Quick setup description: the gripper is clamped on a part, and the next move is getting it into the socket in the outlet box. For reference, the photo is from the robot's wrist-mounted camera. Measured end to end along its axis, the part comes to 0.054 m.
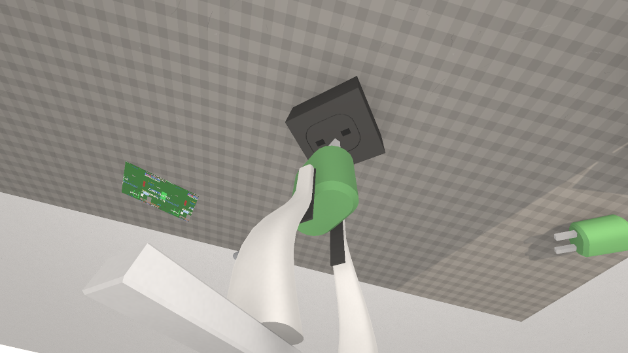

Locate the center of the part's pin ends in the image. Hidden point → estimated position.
[323, 154]

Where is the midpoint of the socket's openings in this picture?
[332, 137]

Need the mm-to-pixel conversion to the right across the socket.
1.3

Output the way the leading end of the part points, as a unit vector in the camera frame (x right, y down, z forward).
[0.05, -0.59, 0.80]

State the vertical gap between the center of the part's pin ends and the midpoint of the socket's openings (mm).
36.0

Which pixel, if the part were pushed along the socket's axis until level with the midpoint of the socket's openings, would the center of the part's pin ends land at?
[327, 131]

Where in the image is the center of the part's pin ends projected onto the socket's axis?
[330, 161]

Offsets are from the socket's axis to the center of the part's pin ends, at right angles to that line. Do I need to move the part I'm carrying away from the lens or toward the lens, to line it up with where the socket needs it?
I need to move it away from the lens.

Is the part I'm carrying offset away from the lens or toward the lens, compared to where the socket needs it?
It's offset toward the lens.

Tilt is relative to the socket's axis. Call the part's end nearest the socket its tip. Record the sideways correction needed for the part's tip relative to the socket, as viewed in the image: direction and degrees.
Right, 4°

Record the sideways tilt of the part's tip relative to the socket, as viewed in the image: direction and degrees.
Left, 4°

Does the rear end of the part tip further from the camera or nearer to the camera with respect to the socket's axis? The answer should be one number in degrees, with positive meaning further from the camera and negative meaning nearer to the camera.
+1

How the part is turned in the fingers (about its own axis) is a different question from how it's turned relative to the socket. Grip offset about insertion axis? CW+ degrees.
-26°

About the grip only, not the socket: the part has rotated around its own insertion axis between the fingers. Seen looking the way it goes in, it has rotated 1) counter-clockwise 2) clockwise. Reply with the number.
1

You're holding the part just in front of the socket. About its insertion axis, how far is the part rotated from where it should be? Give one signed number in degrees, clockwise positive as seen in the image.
-26°
